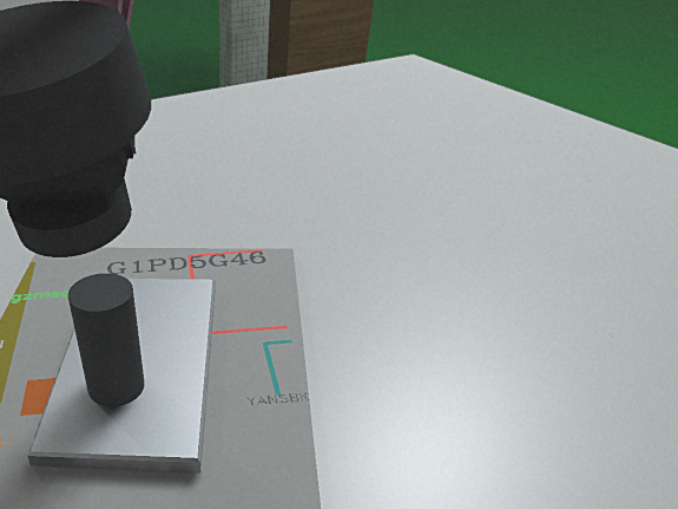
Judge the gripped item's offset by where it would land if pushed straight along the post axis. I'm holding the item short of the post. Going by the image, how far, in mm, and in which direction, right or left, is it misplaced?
3.1 mm, left
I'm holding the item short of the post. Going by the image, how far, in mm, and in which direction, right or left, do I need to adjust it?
3.1 mm, right
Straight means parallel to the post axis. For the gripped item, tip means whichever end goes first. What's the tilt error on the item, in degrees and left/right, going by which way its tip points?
7° right
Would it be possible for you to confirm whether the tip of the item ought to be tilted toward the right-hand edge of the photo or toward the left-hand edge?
It ought to be tilted toward the left-hand edge.
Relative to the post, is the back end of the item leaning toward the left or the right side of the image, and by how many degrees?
Toward the left side, 7 degrees
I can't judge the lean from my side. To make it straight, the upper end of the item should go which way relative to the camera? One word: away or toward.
away
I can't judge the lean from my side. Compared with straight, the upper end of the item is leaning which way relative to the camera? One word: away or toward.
toward
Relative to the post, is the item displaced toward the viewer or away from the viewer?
Toward the viewer
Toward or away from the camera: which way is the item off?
Toward the camera
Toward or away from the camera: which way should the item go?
Away from the camera
